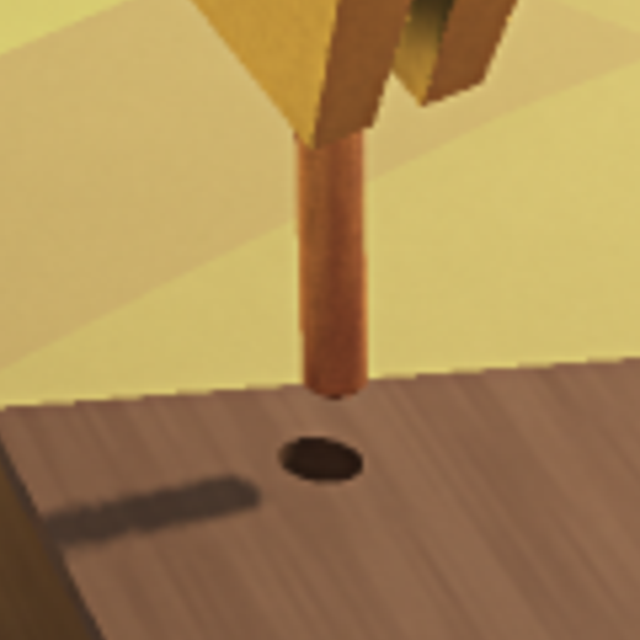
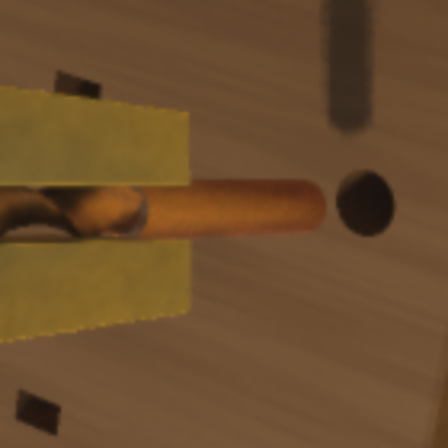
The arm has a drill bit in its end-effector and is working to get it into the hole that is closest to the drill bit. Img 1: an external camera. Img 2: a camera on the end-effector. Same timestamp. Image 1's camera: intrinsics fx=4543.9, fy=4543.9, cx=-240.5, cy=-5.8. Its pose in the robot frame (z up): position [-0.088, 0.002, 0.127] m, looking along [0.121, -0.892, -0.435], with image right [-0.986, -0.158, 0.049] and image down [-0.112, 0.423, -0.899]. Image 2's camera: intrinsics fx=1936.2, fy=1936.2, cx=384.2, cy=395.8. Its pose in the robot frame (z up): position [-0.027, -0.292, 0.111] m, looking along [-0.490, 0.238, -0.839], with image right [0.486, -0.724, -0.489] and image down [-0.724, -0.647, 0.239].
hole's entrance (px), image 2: (365, 203)
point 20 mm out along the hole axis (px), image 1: (354, 177)
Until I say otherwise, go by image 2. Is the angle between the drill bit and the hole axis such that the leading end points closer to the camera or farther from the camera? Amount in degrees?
farther, 2°
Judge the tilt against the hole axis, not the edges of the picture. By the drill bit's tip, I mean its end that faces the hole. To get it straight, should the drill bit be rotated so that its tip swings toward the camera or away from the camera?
Toward the camera
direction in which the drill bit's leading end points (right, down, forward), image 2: [0.49, -0.09, 0.87]
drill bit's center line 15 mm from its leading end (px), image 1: (330, 177)
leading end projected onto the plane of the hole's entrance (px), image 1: (324, 473)
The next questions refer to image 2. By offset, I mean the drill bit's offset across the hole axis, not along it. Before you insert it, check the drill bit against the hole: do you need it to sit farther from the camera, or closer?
Closer
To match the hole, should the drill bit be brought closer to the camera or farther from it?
Closer
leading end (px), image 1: (335, 383)
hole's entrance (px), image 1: (320, 459)
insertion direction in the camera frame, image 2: [0.49, -0.24, 0.84]
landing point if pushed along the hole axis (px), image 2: (348, 193)
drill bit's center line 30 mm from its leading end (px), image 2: (57, 210)
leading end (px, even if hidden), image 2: (306, 206)
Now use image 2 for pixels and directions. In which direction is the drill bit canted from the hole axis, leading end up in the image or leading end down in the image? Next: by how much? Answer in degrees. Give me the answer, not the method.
down, 8°
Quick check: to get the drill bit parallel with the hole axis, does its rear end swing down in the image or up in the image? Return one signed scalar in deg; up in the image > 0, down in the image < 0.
-8
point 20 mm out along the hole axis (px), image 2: (224, 247)
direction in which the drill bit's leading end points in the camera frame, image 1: [0.08, 0.86, 0.50]
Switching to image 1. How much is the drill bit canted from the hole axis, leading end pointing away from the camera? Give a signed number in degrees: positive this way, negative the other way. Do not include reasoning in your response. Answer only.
5
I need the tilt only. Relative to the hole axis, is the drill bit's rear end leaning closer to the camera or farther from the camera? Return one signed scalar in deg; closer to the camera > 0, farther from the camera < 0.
5
